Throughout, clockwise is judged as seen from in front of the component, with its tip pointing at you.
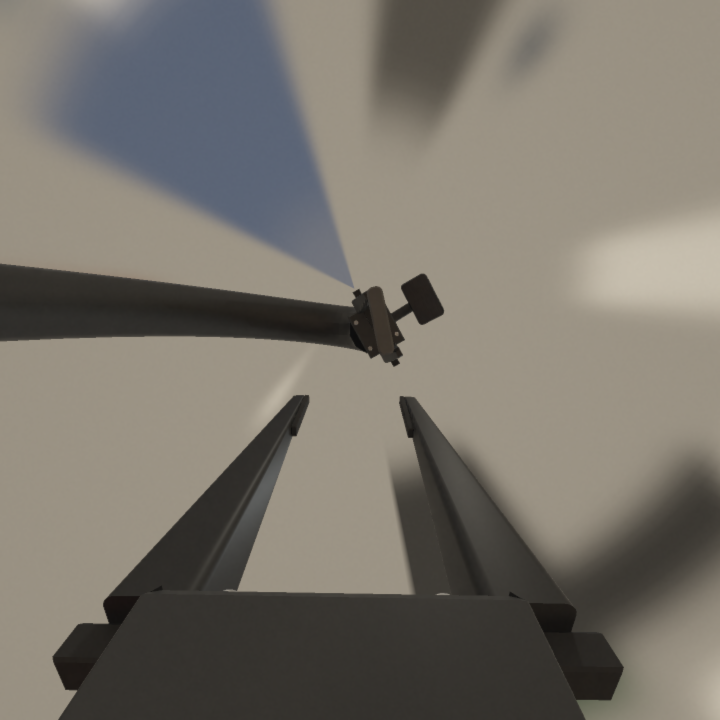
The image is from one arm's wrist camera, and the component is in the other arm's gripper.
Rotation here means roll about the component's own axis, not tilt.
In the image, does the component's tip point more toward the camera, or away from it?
Toward
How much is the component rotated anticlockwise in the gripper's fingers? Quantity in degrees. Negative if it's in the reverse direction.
-17
